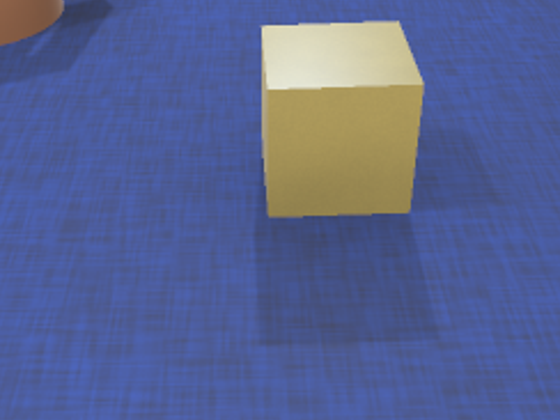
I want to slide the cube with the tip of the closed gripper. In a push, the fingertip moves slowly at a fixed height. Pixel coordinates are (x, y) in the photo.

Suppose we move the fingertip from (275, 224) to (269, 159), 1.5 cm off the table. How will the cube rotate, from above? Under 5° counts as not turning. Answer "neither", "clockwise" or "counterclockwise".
clockwise
